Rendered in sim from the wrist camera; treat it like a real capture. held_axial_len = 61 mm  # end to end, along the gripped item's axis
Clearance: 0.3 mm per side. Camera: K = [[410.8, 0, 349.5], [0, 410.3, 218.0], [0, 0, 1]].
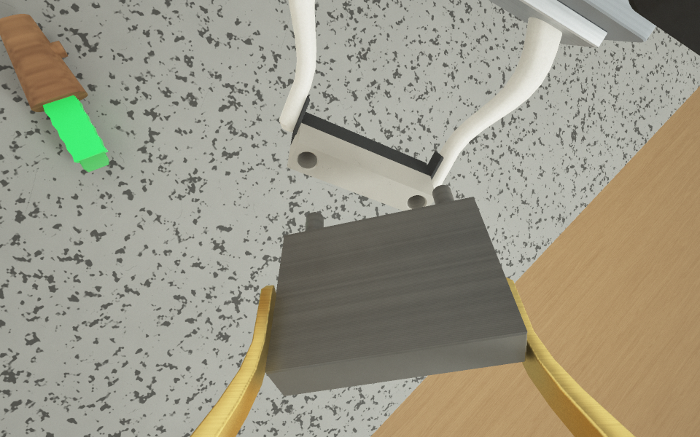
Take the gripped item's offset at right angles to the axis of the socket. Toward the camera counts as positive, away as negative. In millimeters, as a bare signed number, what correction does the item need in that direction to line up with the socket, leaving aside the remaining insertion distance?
1.8
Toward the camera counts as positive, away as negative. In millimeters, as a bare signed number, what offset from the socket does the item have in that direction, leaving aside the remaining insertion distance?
-1.8
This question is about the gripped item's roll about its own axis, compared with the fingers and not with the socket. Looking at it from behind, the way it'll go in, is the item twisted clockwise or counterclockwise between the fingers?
counterclockwise
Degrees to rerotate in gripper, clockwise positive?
+13°
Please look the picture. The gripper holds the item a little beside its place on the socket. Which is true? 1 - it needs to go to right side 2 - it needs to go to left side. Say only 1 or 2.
2
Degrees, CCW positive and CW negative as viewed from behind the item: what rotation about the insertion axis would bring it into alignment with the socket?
-40°
